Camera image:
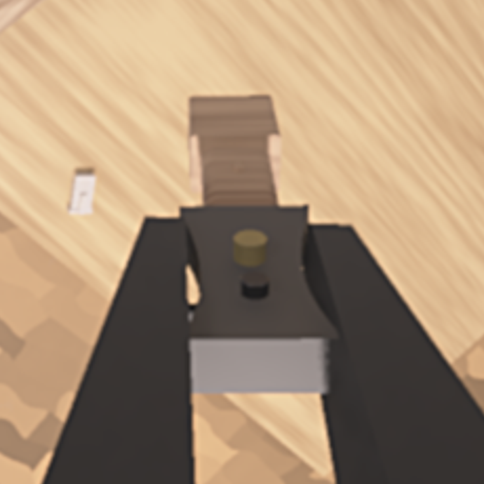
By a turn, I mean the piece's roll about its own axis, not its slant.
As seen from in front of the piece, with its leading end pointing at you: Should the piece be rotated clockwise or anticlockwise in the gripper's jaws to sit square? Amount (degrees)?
3 deg anticlockwise
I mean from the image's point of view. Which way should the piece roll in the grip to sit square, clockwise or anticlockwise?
clockwise
